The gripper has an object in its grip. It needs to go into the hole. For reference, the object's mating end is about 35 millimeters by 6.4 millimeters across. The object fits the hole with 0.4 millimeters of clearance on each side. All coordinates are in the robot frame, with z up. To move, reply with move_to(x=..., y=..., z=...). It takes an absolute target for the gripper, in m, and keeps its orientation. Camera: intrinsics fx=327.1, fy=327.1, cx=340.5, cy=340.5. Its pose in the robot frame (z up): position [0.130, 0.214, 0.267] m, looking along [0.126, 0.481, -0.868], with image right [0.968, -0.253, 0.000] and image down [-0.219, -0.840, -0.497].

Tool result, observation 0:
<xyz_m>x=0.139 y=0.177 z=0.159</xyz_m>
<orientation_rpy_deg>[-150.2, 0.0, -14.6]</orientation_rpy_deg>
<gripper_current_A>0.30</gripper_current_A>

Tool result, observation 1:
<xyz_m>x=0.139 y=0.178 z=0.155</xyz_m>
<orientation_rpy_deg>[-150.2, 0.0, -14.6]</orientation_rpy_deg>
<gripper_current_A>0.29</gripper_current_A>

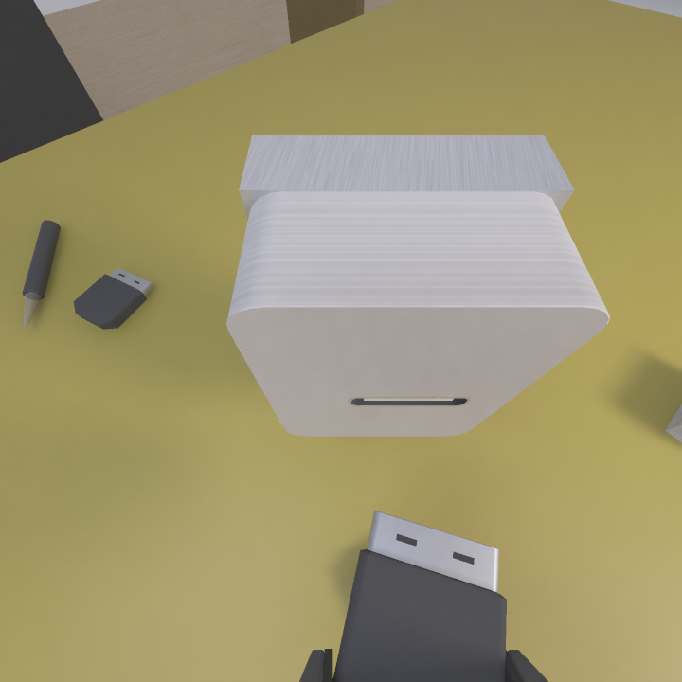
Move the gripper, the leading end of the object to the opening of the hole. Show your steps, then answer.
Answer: Now at x=0.139 y=0.178 z=0.155
Move by x=0.003 y=0.035 z=0.010
x: 0.139 + 0.003 = 0.142
y: 0.178 + 0.035 = 0.213
z: 0.155 + 0.010 = 0.165
=> move_to(x=0.142, y=0.213, z=0.165)
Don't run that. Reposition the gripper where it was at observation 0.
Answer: move_to(x=0.139, y=0.177, z=0.159)
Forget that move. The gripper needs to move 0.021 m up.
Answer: move_to(x=0.139, y=0.178, z=0.176)
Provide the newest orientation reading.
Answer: [-150.2, 0.0, -14.6]
